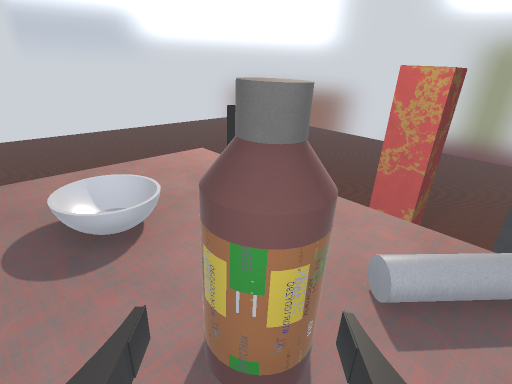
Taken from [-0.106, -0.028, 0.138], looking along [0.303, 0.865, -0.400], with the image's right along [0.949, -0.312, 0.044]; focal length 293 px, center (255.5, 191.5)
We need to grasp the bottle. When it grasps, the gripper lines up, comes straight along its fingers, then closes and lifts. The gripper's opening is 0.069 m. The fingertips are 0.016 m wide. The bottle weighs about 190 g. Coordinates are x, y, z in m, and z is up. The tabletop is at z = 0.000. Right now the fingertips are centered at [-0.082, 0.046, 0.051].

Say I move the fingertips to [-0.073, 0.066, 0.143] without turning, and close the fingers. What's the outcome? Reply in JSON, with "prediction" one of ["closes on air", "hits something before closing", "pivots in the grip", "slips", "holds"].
{"prediction": "closes on air"}

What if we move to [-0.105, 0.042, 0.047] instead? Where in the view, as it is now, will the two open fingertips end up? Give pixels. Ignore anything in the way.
[76, 355] and [285, 361]

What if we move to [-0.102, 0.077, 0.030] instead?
[106, 313] and [257, 317]

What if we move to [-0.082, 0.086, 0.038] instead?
[151, 278] and [290, 282]

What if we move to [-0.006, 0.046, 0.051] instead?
[331, 283] and [486, 288]

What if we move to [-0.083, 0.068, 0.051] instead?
[147, 281] and [309, 287]

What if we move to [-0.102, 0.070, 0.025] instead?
[108, 333] and [262, 337]

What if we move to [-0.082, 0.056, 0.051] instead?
[148, 302] and [324, 307]
